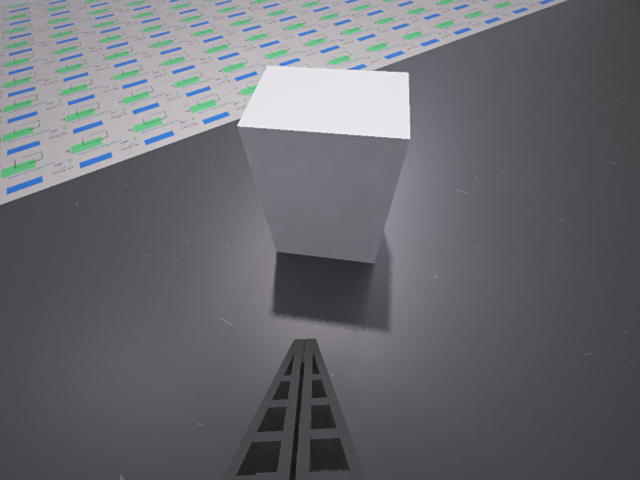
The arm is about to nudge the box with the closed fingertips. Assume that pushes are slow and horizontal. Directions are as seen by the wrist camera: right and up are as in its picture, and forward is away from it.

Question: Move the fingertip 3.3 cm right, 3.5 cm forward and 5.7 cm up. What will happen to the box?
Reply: It slides, and turns counterclockwise by about 15° (seen from above).
